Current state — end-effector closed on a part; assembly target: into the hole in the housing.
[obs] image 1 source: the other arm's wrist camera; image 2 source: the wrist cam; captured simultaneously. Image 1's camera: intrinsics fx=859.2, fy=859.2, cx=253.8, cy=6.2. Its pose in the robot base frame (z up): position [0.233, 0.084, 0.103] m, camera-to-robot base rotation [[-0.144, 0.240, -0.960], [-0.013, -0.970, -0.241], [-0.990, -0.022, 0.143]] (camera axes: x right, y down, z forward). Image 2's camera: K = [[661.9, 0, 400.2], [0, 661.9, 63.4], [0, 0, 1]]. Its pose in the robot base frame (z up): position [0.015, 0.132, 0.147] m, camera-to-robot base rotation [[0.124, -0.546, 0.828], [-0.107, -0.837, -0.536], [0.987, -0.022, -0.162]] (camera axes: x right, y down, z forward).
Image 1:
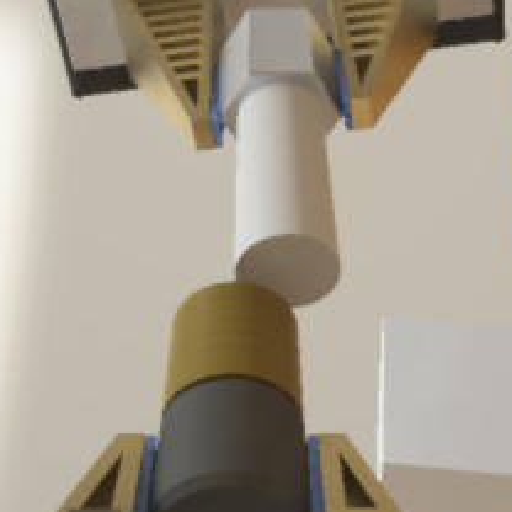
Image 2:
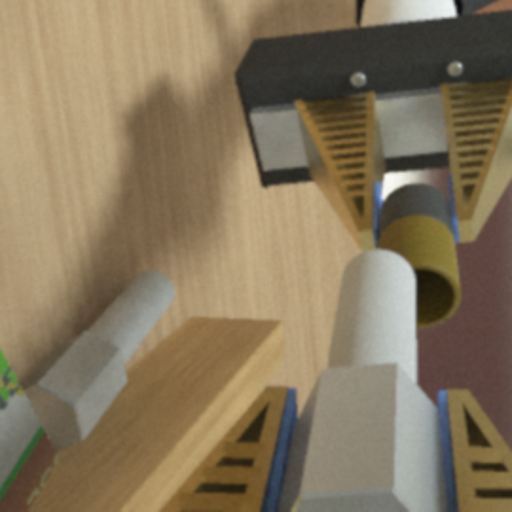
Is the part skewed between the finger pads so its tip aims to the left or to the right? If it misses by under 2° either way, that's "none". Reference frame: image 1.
none
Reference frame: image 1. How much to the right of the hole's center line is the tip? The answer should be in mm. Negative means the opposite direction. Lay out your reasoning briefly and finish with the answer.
Tip at [287, 272], hole at [235, 329]
Gap along the axis ≈ 3.3 mm
Pushed straight in, it lands at [288, 287]
Its miss has a component of 53.9 px to the right
Scale that way ≈ 6.38 px/mm
Offset = 53.9 / 6.38 = 8.4 mm
=> +8.4
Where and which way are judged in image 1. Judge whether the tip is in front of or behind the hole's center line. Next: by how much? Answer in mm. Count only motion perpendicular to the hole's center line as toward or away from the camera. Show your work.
Image 1: tip at [287, 272], hole at [235, 329]
Image 2: tip at [378, 282], hole at [418, 297]
Let g be the gap along the axis, d the offset away from image 1's camera, and s the offset to the right in image 1
s ≈ 8.5 mm
In image 1 it looks 8.6 mm out along the axis: 0.69 g - 0.72 d + 0.03 s = 8.6
In image 2 it looks -3.4 mm out along the axis: 0.68 g + 0.73 d + 0.05 s = -3.4
Solving: g = 3.4 mm, d = -8.4 mm
=> in front, 8.4 mm
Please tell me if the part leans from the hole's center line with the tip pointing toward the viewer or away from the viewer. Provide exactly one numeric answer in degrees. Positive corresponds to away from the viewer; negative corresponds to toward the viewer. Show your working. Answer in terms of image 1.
Tip at [287, 272]
50 mm back along its center line: [278, 85]
If it were straight, that would be at [279, 112]
The difference has a component of 28.3 px toward the viewer
At about 4.18 px/mm, that's 28.3 / 4.18 = 6.8 mm
Its rear end leans asin(6.8 / 50) = 8° that way, so its tip points away from the viewer
=> +8
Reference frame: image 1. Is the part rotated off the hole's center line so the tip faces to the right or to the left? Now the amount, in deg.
0°
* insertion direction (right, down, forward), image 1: [0.00, 0.39, -0.92]
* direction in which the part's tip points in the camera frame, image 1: [0.00, 0.51, -0.86]
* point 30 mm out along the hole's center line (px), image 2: [422, 407]
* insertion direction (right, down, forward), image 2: [0.00, -0.40, 0.92]
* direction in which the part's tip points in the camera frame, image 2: [0.01, -0.27, 0.96]
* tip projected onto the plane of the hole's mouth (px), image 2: [378, 272]
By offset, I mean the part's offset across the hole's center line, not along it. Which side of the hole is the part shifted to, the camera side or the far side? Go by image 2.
The camera side, 7.4 mm.
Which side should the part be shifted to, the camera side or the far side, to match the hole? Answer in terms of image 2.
The far side, 7.4 mm.
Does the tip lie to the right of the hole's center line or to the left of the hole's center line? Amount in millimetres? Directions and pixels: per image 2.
left, 9.4 mm
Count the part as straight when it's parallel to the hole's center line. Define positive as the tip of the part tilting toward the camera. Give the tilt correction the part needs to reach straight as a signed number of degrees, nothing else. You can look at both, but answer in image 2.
8
